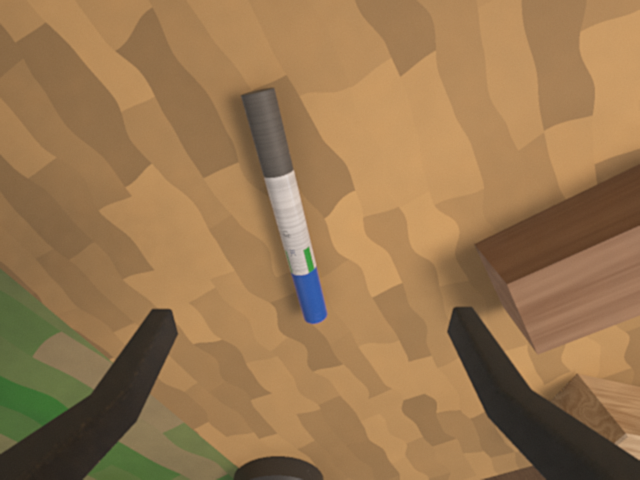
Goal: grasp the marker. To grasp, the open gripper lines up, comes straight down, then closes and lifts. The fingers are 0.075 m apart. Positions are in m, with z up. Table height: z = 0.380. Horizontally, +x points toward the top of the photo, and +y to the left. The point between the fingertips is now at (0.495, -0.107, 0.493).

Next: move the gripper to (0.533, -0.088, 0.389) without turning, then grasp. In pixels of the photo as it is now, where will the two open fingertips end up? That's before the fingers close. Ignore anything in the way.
(195, 111) and (351, 112)

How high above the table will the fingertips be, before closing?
0.009 m

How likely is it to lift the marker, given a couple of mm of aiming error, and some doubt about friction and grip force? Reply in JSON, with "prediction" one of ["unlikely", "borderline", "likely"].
{"prediction": "borderline"}

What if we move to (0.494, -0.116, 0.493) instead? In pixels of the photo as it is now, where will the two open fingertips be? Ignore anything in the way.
(212, 323) and (484, 321)

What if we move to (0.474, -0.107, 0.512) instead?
(166, 437) and (459, 434)

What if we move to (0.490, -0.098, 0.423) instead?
(211, 223) and (376, 223)

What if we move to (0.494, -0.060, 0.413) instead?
(134, 208) and (293, 208)

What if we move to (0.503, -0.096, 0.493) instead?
(129, 300) and (416, 299)

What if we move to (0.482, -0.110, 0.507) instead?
(181, 401) and (473, 397)

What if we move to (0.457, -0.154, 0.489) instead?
(344, 399) and (564, 396)

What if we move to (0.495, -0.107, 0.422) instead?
(229, 213) and (396, 213)
